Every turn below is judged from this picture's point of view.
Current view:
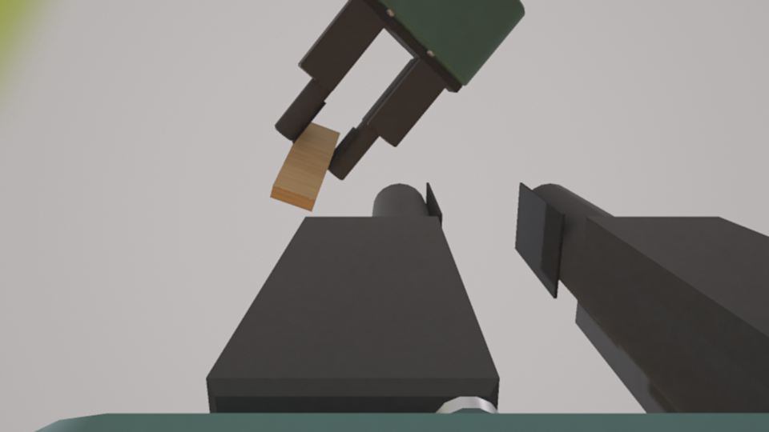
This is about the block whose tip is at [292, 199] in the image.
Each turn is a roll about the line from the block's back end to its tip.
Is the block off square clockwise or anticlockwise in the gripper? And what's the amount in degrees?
anticlockwise, 23°
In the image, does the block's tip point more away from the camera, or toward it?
toward
